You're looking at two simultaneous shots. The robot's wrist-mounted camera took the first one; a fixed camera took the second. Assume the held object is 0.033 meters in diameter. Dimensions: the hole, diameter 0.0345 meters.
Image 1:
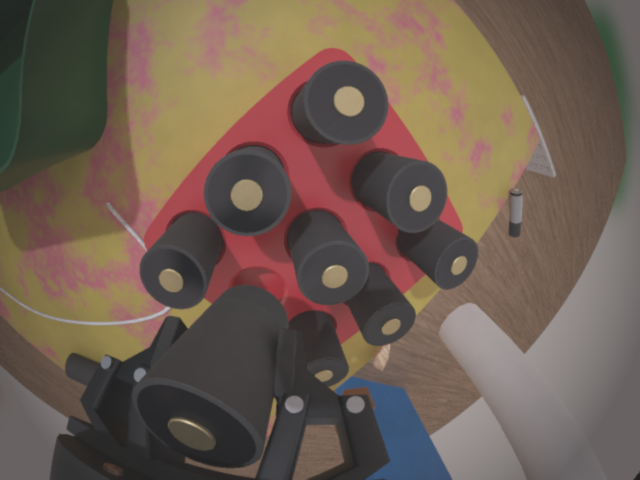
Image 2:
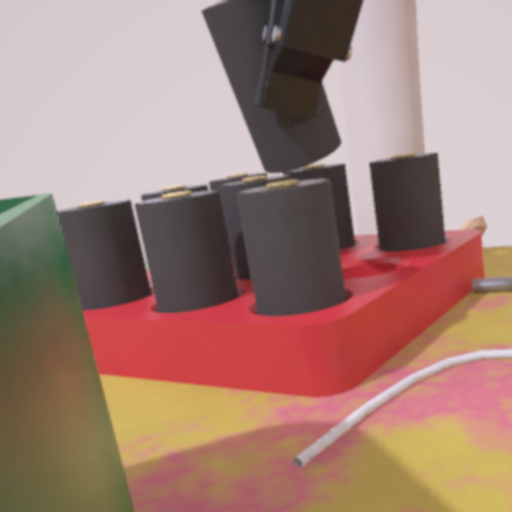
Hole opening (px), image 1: [258, 292]
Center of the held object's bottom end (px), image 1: [250, 320]
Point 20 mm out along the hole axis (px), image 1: [257, 312]
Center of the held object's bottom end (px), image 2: [302, 156]
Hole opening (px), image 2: [364, 267]
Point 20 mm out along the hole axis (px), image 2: [359, 221]
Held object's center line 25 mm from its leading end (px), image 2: [280, 94]
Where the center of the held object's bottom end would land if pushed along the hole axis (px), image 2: [320, 276]
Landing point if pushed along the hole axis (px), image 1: [253, 264]
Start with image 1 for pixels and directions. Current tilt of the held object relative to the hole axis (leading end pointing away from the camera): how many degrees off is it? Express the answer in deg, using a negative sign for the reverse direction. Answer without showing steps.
13.2
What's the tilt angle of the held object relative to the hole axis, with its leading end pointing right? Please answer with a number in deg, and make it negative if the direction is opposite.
12.3
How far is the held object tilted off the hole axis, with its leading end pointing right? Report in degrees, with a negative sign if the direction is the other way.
12.3
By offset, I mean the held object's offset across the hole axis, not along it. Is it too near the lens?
Yes
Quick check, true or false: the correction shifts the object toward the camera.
False
